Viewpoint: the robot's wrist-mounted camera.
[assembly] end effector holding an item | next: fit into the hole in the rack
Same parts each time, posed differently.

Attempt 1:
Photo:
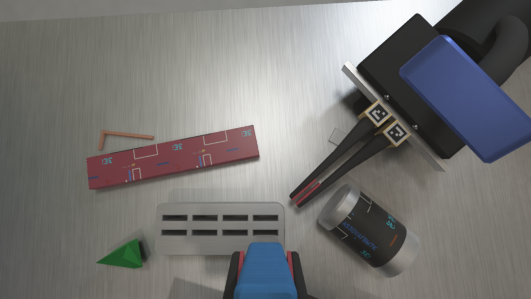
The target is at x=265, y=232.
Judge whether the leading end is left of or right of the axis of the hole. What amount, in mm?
0.0 mm

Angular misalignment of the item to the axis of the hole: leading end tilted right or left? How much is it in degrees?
0°

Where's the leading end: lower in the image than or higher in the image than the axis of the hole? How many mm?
0.0 mm
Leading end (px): x=265, y=235
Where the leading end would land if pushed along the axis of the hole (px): x=265, y=232
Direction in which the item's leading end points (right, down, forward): [0.00, 0.16, 0.99]

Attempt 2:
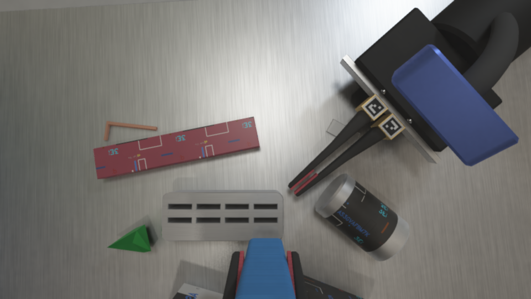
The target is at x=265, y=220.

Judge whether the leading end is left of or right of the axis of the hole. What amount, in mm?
Right, 0.1 mm

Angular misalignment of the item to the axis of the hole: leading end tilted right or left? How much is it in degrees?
0°

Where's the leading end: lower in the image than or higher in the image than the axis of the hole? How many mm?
Lower, 0.1 mm
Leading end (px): x=265, y=226
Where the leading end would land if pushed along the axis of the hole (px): x=265, y=220
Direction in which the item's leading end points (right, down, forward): [0.00, 0.09, 1.00]

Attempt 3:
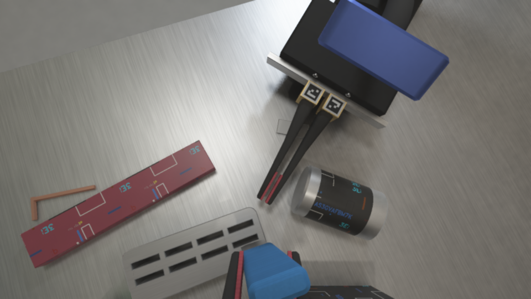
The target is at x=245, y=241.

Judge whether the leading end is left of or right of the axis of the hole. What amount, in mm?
Right, 5.0 mm

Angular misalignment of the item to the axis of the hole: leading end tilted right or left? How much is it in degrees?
0°

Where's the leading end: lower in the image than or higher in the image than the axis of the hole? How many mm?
Lower, 0.9 mm
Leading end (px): x=252, y=243
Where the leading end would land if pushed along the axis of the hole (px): x=251, y=242
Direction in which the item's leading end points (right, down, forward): [-0.11, 0.22, 0.97]

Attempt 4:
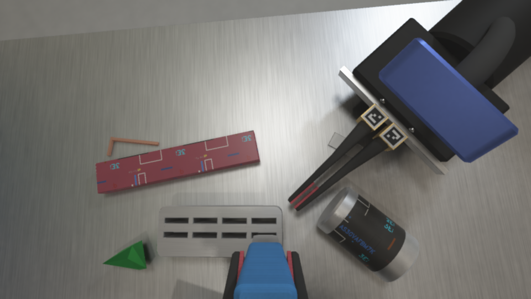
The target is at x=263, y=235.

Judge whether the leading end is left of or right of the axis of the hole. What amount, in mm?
Right, 2.5 mm

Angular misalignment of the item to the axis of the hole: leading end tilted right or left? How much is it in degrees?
Left, 3°

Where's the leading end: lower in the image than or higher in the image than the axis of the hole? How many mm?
Higher, 2.5 mm
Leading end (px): x=265, y=235
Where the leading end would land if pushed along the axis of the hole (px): x=266, y=232
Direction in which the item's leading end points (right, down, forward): [0.00, 0.16, 0.99]

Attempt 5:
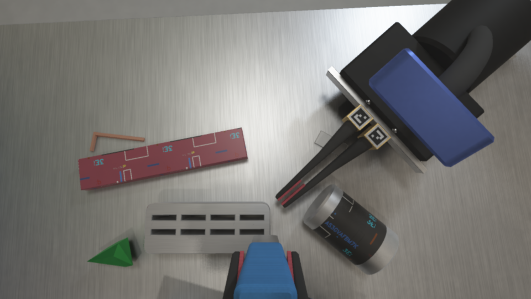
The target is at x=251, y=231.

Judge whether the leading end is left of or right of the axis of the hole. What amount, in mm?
Right, 12.0 mm

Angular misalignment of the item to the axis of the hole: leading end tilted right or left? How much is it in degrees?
Right, 1°

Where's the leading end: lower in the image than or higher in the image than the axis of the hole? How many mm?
Higher, 0.5 mm
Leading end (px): x=265, y=235
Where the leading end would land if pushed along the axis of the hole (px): x=265, y=231
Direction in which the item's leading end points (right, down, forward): [0.00, 0.16, 0.99]

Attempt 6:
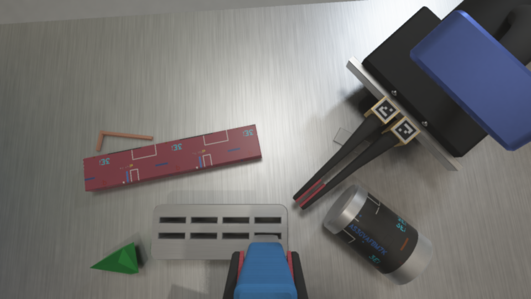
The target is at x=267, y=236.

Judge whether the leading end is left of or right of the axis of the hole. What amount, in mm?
Left, 1.8 mm

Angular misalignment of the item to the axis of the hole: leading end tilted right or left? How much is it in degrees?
Left, 1°

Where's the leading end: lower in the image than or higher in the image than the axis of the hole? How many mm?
Higher, 0.8 mm
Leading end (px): x=265, y=235
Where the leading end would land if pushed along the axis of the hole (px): x=265, y=235
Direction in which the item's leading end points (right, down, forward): [0.00, 0.16, 0.99]

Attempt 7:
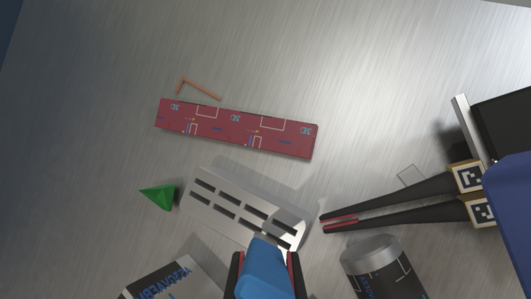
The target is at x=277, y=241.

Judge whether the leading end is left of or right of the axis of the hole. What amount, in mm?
Left, 9.6 mm

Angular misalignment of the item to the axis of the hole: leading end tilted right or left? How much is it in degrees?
Left, 16°

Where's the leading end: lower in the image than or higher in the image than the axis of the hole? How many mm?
Higher, 4.5 mm
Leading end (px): x=265, y=235
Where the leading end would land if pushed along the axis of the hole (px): x=266, y=234
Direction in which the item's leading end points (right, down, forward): [0.00, 0.16, 0.99]

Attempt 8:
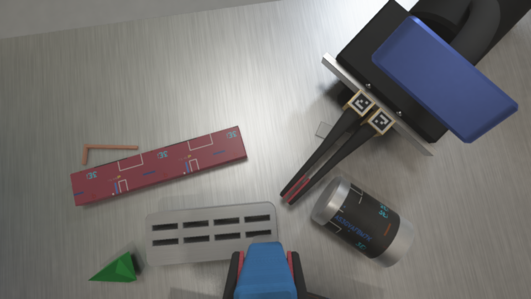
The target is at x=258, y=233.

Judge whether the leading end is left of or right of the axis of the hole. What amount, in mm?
Right, 6.0 mm

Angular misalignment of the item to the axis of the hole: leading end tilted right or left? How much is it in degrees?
0°

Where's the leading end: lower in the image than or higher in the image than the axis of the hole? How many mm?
Higher, 0.3 mm
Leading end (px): x=265, y=235
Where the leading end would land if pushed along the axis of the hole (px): x=265, y=233
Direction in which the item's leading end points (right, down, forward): [0.00, 0.16, 0.99]
